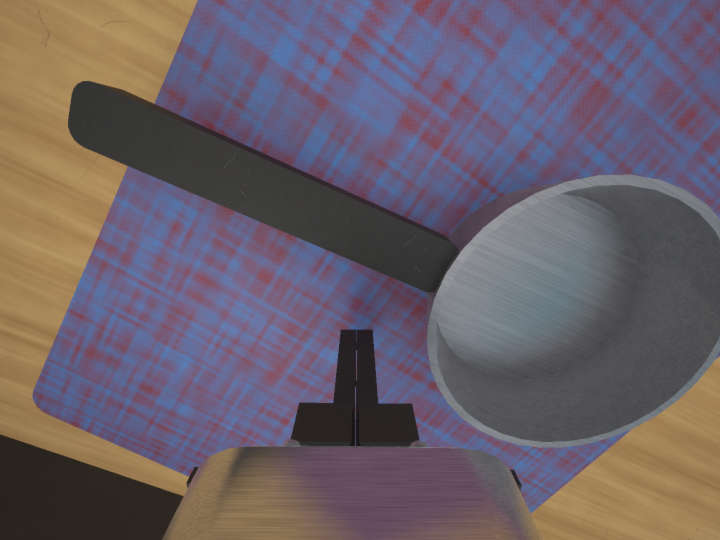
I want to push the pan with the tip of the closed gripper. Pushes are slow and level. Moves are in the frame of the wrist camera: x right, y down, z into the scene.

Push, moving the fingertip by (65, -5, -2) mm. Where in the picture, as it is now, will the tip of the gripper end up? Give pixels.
(485, 337)

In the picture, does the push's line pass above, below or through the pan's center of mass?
Below it

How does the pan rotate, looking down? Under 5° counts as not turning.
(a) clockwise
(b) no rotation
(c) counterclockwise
c
